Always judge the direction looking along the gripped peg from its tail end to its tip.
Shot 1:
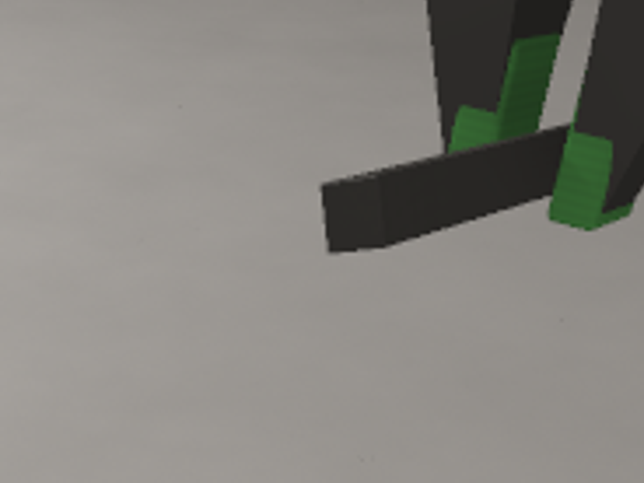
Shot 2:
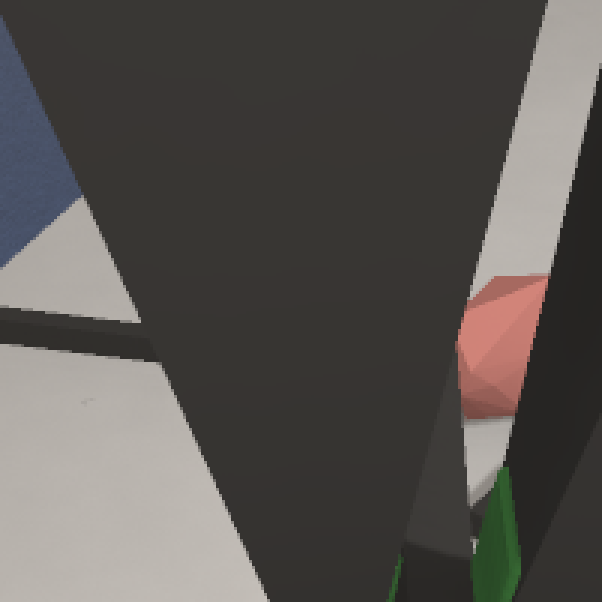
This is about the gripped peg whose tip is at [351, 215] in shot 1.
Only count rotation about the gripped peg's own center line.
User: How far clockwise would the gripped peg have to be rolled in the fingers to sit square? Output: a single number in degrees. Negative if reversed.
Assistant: -19.9
